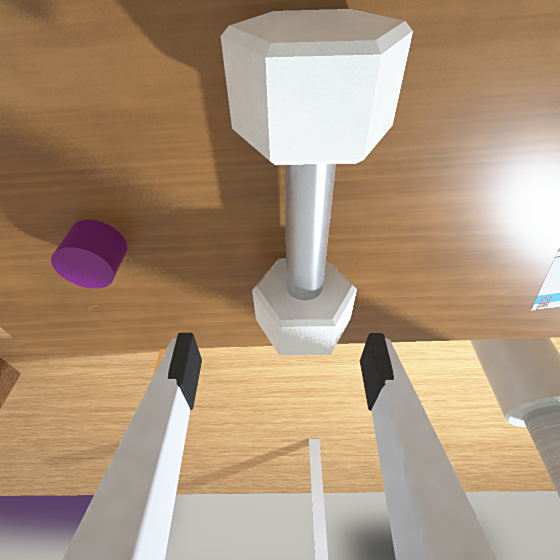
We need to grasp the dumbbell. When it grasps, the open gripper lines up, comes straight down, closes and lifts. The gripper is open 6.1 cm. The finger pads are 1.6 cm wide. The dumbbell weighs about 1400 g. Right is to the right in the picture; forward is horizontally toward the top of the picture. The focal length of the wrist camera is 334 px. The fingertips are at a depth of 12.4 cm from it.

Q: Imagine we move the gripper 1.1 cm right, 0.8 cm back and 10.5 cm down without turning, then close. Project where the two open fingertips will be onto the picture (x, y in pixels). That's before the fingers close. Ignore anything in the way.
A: (249, 203) and (350, 204)

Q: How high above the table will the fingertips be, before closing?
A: 0.6 cm

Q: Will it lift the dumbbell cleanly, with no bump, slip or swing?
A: Yes
